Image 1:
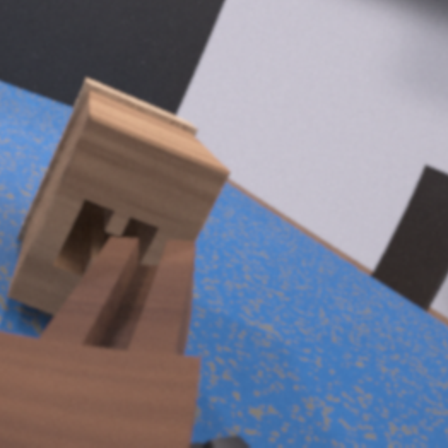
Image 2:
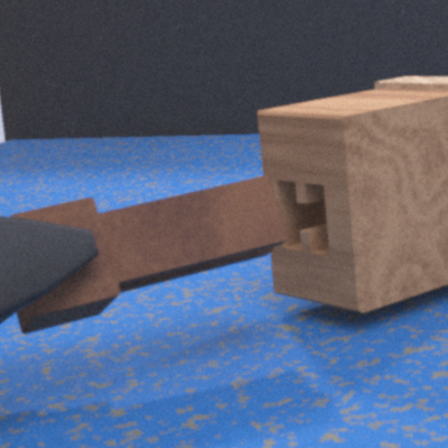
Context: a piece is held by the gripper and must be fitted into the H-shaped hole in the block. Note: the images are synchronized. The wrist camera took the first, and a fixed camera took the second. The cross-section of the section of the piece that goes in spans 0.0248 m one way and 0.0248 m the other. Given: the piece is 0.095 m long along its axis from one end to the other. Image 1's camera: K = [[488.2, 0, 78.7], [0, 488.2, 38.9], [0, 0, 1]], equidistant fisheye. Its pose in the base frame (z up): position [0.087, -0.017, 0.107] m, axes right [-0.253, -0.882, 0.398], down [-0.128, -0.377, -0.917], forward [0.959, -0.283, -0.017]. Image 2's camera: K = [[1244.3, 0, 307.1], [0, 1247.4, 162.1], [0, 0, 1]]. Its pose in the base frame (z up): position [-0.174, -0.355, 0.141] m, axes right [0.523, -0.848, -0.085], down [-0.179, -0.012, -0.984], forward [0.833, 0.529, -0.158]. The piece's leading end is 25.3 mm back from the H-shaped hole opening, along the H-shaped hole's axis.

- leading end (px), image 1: [152, 275]
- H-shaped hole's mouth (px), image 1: [105, 247]
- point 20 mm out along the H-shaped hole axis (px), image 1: [107, 274]
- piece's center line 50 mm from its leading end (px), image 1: [115, 371]
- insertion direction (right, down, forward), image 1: [0.02, -0.01, 1.00]
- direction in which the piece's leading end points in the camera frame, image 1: [0.28, 0.04, 0.96]
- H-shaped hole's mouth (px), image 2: [303, 217]
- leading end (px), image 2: [269, 215]
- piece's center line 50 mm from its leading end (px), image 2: [142, 246]
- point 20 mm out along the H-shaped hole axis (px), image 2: [263, 227]
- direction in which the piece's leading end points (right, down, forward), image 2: [0.89, -0.20, 0.41]
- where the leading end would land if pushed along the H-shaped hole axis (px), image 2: [320, 202]
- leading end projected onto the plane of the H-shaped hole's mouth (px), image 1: [143, 241]
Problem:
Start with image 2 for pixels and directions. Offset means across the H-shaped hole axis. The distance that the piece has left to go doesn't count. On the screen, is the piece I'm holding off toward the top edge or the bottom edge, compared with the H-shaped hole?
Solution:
top
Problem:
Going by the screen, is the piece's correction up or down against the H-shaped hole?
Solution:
The correction is down on the screen.
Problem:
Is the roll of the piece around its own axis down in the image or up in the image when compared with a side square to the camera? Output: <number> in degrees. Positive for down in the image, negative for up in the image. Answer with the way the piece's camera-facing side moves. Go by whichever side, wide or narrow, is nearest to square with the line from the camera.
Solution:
-11
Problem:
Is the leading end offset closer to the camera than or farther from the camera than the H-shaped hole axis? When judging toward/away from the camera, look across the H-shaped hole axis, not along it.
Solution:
closer
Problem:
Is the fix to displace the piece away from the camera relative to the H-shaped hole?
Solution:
Yes
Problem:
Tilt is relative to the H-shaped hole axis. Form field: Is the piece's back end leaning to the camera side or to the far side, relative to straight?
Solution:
The back end leans 16° to the far side.
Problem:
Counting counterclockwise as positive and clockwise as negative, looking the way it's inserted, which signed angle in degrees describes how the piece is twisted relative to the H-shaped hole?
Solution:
25°
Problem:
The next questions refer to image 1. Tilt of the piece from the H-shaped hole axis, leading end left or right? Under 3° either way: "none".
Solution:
right
